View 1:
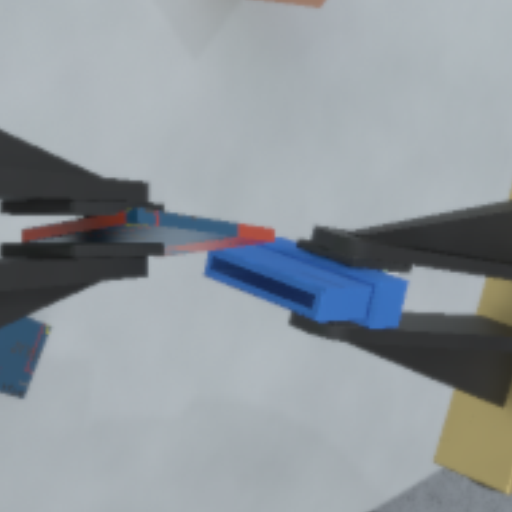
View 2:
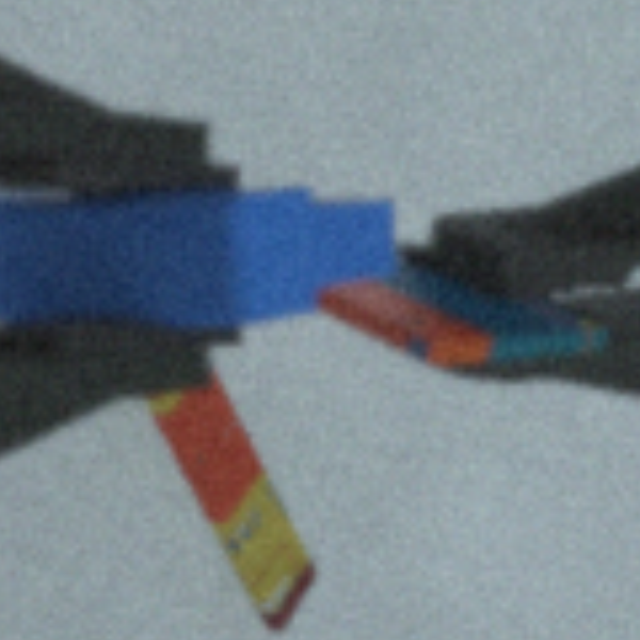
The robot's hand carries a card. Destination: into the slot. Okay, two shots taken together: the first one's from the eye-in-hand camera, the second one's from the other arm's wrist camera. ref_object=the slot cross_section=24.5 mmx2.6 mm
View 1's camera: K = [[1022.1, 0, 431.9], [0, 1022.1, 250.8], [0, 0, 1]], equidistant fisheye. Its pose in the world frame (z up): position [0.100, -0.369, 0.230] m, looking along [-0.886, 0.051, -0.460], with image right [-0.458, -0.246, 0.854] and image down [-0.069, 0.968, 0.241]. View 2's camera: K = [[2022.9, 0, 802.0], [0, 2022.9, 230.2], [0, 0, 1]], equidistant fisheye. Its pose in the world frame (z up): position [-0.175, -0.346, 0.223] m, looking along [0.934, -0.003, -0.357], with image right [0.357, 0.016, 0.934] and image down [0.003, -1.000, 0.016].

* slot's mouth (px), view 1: (260, 281)
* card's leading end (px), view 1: (215, 243)
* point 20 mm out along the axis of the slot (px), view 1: (179, 282)
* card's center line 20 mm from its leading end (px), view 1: (133, 233)
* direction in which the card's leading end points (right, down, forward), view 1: [0.44, 0.07, 0.90]
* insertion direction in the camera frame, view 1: [0.51, 0.02, 0.86]
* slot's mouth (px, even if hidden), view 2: (249, 237)
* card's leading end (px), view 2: (322, 301)
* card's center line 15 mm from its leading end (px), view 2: (415, 297)
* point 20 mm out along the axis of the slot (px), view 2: (372, 222)
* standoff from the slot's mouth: 12.3 mm
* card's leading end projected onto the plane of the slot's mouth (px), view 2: (243, 315)
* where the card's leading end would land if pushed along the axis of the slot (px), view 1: (263, 245)
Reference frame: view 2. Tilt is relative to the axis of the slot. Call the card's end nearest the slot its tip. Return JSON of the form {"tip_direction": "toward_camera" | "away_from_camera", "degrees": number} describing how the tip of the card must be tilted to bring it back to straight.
{"tip_direction": "toward_camera", "degrees": 3}
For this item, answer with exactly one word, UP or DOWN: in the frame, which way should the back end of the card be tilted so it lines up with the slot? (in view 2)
UP
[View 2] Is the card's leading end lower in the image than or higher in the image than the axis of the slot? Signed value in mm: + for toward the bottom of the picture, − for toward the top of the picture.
6.1
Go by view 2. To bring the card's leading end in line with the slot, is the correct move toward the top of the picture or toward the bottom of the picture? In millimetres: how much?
up, 6.1 mm
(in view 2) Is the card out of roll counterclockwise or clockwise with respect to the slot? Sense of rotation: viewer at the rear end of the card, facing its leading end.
counterclockwise
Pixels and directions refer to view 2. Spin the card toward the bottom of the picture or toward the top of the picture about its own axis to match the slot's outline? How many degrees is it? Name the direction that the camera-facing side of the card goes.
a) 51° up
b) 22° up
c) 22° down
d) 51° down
b
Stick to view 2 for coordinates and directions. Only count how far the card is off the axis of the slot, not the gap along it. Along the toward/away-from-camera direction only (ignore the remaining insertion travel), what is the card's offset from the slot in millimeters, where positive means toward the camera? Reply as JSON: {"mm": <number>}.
{"mm": -1.7}
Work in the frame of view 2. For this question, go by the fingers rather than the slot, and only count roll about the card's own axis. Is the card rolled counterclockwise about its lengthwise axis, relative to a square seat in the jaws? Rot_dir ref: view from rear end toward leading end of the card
yes
